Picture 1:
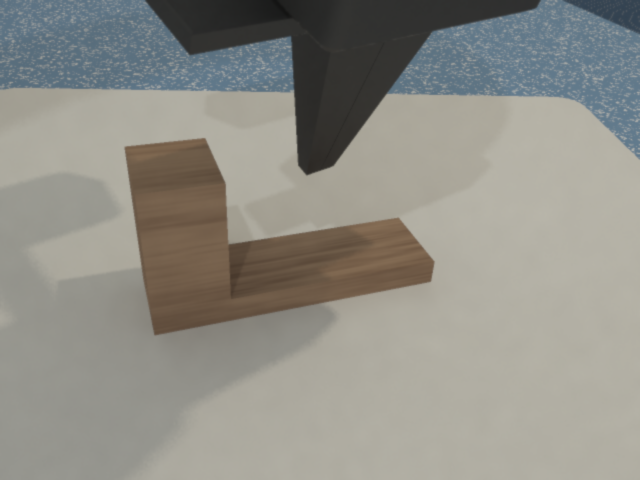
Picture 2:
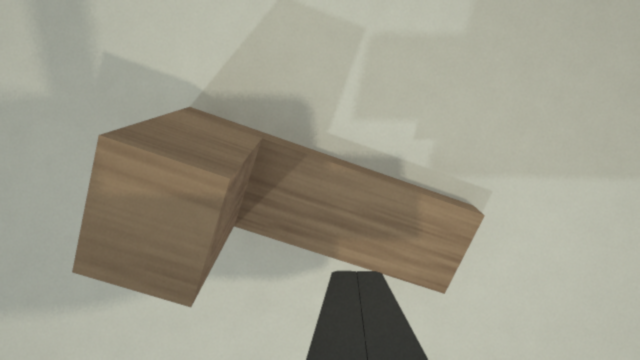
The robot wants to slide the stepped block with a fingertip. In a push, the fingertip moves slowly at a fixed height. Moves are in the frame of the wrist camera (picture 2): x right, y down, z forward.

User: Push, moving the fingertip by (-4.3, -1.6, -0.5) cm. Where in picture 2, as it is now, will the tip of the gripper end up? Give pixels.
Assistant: (176, 215)

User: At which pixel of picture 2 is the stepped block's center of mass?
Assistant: (256, 198)

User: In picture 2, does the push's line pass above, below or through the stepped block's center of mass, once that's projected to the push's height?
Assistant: Through it

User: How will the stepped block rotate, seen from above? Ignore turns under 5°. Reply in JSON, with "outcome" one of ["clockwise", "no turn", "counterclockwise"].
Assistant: {"outcome": "no turn"}

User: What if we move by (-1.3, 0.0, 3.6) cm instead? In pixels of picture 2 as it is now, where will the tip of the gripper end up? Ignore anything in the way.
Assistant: (308, 249)
